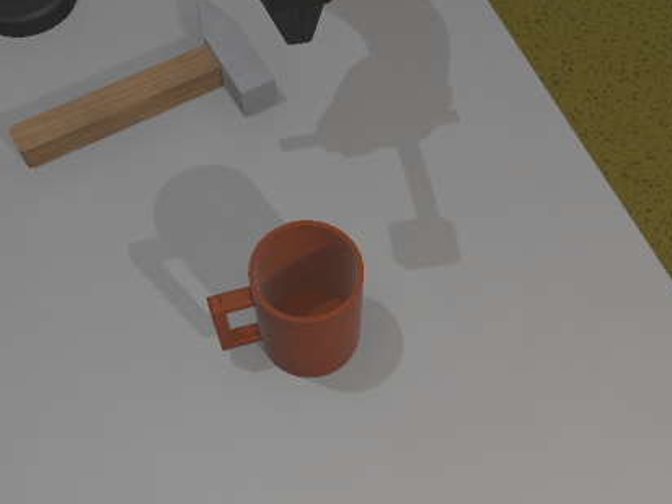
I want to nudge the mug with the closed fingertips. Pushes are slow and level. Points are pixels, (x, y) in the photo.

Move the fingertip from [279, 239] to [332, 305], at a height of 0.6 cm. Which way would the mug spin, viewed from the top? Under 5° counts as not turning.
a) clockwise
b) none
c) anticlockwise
a
